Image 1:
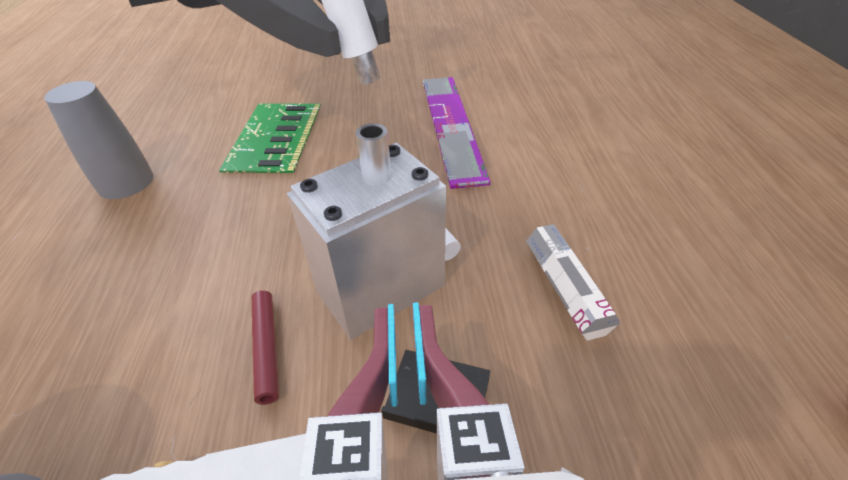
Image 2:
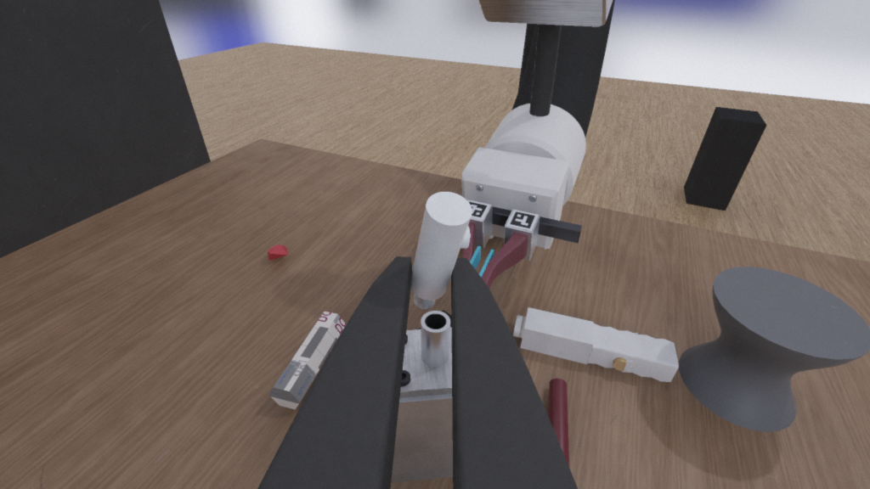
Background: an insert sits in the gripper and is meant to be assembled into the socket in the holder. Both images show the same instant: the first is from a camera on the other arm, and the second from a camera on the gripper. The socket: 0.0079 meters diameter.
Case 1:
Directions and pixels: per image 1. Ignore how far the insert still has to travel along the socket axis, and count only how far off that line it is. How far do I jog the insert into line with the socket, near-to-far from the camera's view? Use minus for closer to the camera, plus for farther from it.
-7 mm
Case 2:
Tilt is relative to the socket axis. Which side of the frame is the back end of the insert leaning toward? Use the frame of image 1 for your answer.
Left
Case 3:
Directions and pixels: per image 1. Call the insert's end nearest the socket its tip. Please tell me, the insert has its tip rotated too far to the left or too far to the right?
Too far to the right.
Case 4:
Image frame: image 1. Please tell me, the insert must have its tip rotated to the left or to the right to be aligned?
To the left.
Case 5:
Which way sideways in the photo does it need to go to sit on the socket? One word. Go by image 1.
left
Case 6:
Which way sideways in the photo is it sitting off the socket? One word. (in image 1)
right
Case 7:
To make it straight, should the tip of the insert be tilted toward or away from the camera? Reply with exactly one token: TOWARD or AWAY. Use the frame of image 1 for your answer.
AWAY
